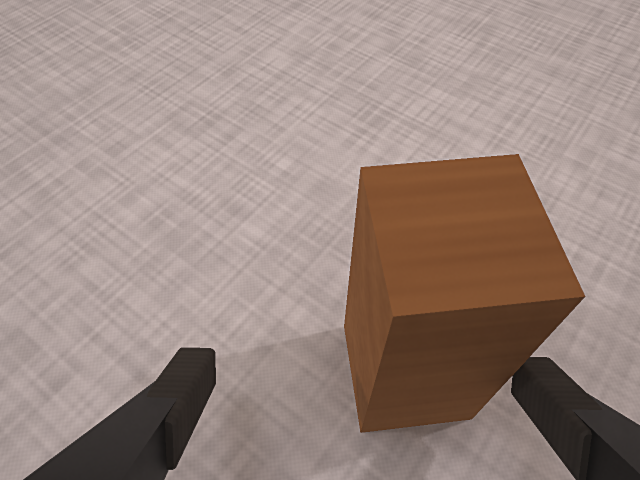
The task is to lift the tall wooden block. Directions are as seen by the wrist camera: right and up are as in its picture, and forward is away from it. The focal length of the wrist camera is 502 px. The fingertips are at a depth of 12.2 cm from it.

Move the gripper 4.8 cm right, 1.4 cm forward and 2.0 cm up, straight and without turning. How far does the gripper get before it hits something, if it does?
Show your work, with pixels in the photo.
Path of the gripper's tip: [363, 371] to [534, 282]
Height above the table: 3.3 cm to 3.3 cm
After 3.9 cm, a finger hits the tall wooden block at [354, 287].
Answer: About 3.9 cm

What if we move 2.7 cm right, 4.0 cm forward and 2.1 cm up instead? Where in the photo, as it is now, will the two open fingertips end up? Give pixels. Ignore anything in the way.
[325, 269] and [548, 275]

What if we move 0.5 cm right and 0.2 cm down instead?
[234, 377] and [530, 385]

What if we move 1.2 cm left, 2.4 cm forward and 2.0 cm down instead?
[192, 415] and [438, 422]
